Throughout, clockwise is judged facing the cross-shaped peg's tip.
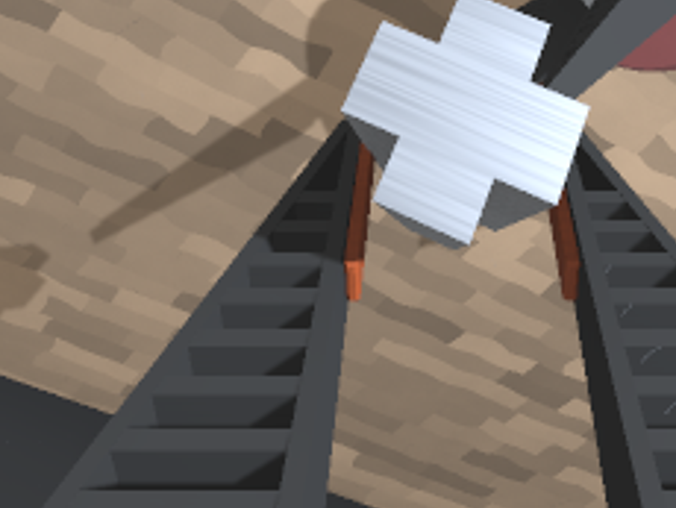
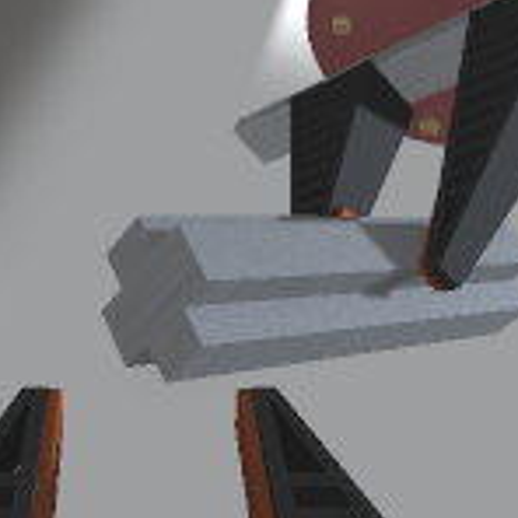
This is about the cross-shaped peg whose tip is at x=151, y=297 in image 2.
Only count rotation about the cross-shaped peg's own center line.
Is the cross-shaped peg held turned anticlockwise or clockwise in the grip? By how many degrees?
Anticlockwise, 22.7°
